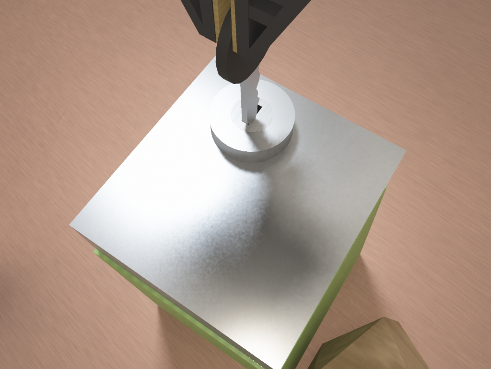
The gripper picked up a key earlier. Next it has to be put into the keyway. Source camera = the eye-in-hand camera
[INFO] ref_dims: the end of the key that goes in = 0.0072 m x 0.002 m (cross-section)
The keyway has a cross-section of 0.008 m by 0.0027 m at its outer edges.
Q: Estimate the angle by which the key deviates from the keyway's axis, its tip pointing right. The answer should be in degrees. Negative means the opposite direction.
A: 0

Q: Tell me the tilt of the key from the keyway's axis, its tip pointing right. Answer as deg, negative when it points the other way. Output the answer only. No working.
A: 0

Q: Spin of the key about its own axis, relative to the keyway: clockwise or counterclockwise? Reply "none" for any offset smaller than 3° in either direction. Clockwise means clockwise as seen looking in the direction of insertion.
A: none

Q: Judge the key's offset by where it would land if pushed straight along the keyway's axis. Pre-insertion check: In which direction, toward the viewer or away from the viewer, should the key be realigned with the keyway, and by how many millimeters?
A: Away from the viewer, 2.1 mm

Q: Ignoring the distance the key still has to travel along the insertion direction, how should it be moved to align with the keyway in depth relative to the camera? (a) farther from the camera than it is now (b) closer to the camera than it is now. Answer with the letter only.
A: a

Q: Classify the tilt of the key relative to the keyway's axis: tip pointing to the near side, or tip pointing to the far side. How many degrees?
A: near side, 1°
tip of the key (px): x=251, y=119
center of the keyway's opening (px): x=251, y=113
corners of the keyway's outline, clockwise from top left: x=255, y=102, x=262, y=106, x=248, y=125, x=241, y=120
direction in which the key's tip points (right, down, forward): [0.02, 0.43, 0.90]
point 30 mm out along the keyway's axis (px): x=252, y=46

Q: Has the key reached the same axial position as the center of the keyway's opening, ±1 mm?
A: yes
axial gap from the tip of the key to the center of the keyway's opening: 0.2 mm
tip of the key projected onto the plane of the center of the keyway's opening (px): x=251, y=119
